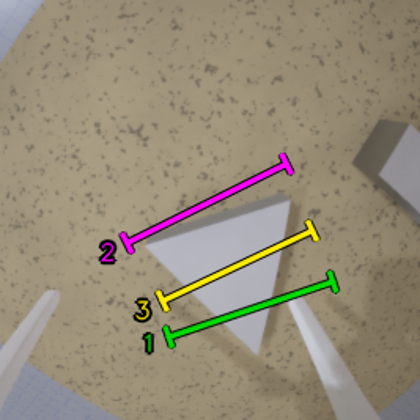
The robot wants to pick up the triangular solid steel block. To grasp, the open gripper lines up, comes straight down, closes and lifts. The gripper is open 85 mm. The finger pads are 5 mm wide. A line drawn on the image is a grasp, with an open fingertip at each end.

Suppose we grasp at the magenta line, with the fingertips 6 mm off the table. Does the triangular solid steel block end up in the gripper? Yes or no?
No
